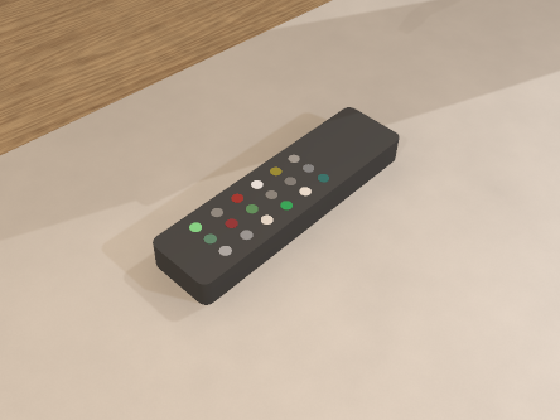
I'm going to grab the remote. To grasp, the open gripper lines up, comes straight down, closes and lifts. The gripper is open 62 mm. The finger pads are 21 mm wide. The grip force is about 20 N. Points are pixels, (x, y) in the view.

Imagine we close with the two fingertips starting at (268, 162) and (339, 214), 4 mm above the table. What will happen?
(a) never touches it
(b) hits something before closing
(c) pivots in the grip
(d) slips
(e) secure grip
e
